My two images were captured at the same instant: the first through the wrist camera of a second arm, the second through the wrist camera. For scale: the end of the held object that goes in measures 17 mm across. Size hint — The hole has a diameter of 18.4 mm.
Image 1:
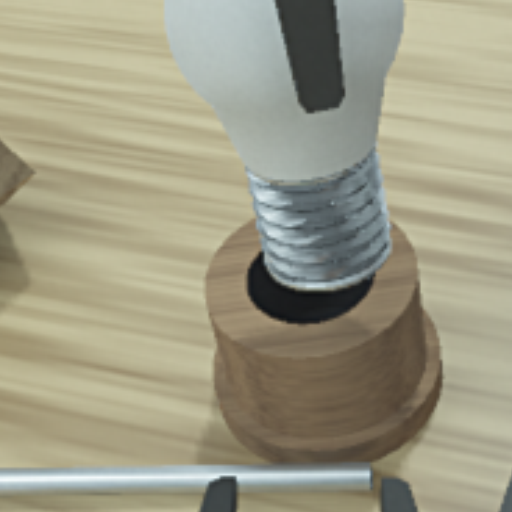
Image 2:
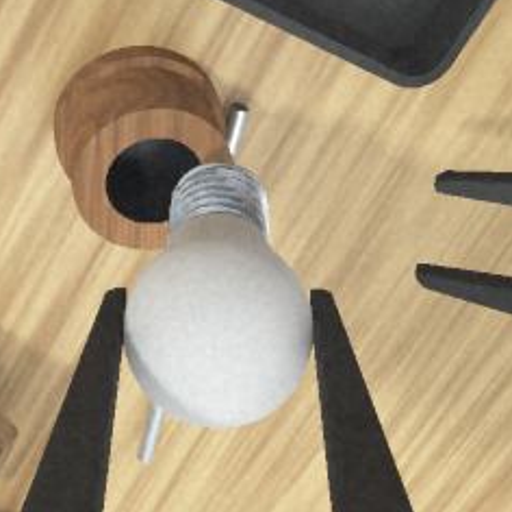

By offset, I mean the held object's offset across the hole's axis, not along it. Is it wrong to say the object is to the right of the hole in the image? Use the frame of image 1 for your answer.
No
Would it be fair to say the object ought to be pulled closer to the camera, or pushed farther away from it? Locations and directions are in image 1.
pushed
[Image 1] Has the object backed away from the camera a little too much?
No
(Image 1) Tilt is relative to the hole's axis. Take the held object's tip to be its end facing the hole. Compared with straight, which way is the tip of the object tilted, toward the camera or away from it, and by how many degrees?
Toward the camera, 11°
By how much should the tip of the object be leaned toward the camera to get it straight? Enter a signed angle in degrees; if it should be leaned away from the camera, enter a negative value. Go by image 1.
-11°
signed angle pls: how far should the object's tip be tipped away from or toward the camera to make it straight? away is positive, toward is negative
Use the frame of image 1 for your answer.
+11°
